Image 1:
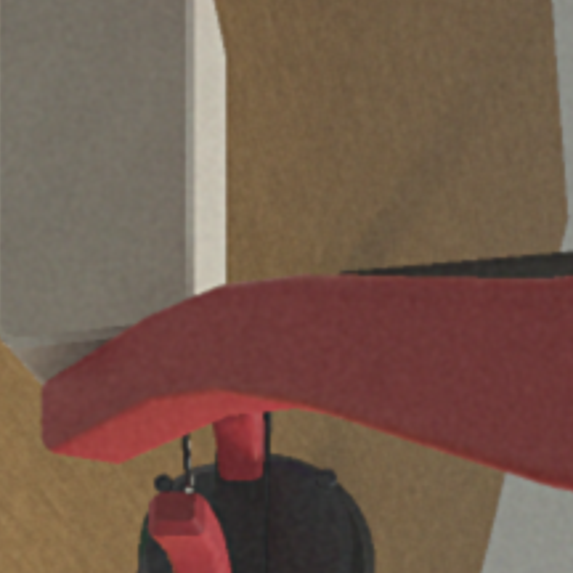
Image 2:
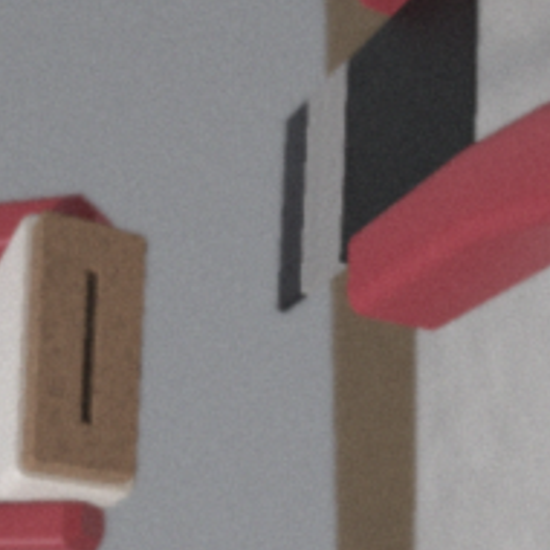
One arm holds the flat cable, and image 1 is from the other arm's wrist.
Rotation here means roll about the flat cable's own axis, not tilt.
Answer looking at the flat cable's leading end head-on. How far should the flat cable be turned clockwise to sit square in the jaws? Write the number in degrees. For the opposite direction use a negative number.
+6
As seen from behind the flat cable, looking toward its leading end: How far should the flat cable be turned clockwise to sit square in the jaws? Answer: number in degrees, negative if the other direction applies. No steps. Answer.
-6
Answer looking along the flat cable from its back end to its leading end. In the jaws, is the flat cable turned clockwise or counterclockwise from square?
clockwise
